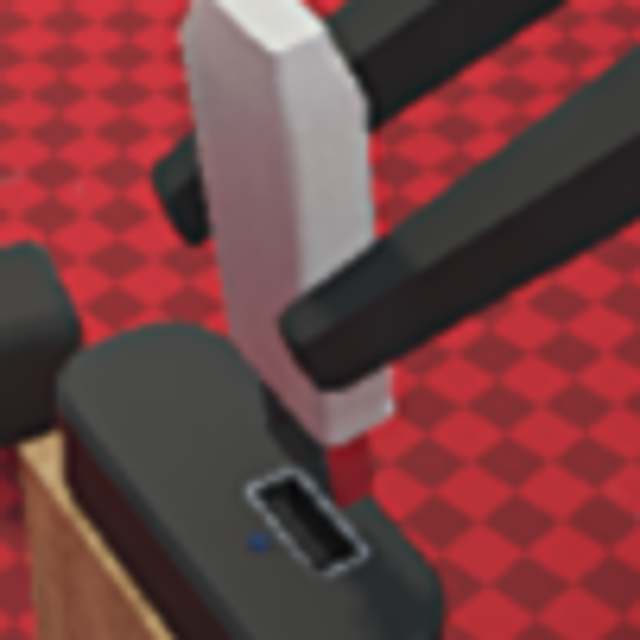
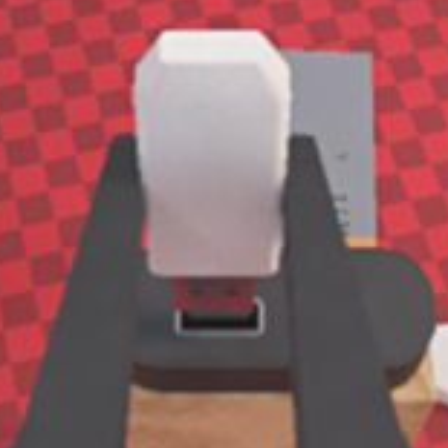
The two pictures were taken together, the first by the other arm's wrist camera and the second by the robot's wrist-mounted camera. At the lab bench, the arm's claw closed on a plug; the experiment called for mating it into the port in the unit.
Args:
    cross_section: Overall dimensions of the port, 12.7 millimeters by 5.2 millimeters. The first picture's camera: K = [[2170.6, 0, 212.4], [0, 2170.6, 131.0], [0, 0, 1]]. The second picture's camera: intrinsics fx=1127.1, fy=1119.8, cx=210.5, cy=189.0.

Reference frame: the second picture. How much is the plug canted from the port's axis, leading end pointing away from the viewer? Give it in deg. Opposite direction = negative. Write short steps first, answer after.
Leading end at (213, 299)
50 mm back along its center line: (212, 71)
If it were straight, that would be at (215, 116)
The difference has a component of 47.6 px away from the viewer
At about 7.26 px/mm, that's 47.6 / 7.26 = 6.6 mm
Its top leans asin(6.6 / 50) = 8° that way, so its leading end points toward the viewer
Answer: -8
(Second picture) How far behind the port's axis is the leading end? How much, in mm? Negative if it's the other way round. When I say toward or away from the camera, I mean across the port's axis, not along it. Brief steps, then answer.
The second picture: leading end at (213, 299), port at (219, 316)
The first picture: leading end at (320, 462), port at (306, 521)
Let g be the gap along the axis, d the offset away from the second picture's camera, and s the offset to the right in the second picture
s ≈ -0.9 mm
In the second picture it looks 2.6 mm out along the axis: 0.39 g + 0.92 d + 0.01 s = 2.6
In the first picture it looks 5.5 mm out along the axis: 0.69 g - 0.39 d + 0.61 s = 5.5
Solving: g = 8.4 mm, d = -0.7 mm
Answer: -0.7
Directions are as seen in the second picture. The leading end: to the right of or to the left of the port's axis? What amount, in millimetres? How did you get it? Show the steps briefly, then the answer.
Leading end at (213, 299), port at (219, 316)
Gap along the axis ≈ 8.4 mm
Pushed straight in, it lands at (213, 321)
Its miss has a component of 5.8 px to the left
Scale that way ≈ 6.38 px/mm
Offset = 5.8 / 6.38 = 0.9 mm
Answer: left, 0.9 mm
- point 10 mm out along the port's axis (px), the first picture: (308, 446)
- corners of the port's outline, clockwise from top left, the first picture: (249, 490), (294, 471), (365, 554), (319, 575)
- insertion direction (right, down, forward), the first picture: [0.01, 0.81, 0.59]
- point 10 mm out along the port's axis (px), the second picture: (220, 290)
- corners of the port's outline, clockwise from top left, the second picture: (179, 301), (259, 301), (260, 332), (178, 332)
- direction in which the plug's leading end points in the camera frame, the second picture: [0.01, 0.61, 0.80]
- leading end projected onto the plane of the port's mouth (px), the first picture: (318, 525)
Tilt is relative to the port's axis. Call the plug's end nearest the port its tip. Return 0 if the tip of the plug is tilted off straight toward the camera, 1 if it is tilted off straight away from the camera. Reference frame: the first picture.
1
